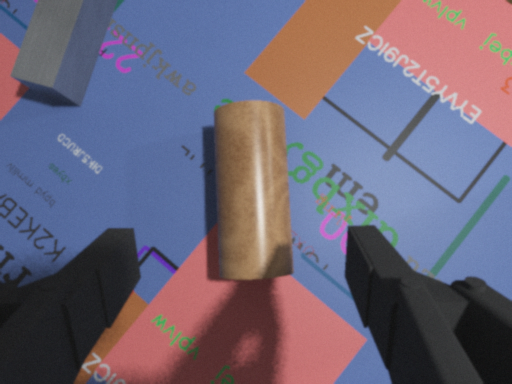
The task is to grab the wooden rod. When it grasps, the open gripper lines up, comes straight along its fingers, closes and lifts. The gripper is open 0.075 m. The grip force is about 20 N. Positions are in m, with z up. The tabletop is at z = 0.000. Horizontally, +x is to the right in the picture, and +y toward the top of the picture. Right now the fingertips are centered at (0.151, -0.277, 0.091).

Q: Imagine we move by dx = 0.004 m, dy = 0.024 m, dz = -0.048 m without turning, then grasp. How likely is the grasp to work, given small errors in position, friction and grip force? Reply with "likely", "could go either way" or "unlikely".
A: unlikely

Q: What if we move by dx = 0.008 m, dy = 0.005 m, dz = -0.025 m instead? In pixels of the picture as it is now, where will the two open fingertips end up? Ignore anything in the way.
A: (177, 239) and (351, 237)

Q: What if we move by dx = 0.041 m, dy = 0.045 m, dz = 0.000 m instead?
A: (249, 132) and (454, 128)
